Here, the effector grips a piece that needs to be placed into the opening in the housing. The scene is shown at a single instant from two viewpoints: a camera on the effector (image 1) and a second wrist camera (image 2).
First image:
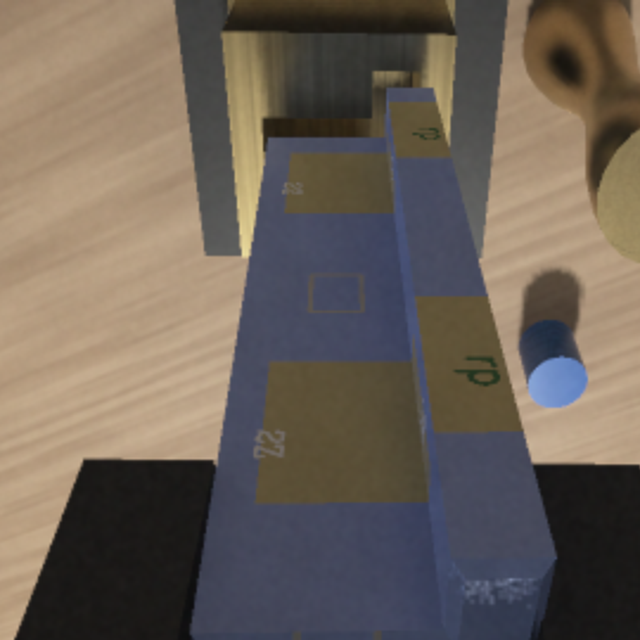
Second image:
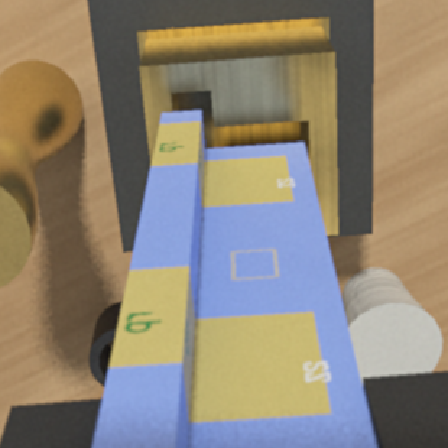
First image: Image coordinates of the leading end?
(349, 171)

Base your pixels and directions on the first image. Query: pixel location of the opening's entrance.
(340, 155)

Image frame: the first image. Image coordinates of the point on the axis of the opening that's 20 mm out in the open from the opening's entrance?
(339, 193)

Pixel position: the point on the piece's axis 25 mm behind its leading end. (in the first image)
(351, 224)

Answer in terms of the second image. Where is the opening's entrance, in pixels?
(243, 155)

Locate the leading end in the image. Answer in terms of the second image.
(237, 174)

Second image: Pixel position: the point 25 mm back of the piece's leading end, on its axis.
(238, 215)

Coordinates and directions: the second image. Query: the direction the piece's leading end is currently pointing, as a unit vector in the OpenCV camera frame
[-0.02, -0.51, 0.86]

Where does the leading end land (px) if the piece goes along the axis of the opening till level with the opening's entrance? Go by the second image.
(235, 158)

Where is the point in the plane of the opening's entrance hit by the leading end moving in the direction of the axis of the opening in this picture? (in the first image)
(350, 151)

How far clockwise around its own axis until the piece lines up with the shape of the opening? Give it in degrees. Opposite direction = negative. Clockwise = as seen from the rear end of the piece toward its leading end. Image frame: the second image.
0

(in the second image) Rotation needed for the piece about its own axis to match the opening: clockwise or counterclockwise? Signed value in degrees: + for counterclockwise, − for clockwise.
0

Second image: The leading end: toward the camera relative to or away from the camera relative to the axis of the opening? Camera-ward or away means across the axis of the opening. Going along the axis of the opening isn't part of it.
Away

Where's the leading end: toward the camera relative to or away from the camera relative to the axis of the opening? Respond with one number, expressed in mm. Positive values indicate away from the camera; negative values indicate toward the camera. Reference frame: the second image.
0.7

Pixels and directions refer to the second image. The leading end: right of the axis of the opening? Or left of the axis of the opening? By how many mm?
2.0 mm left

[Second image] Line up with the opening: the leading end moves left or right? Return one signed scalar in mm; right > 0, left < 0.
2.0

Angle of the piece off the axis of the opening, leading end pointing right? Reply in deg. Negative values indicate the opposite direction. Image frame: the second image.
1

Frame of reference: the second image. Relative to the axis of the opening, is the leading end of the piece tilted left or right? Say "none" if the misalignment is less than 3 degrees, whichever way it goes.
none
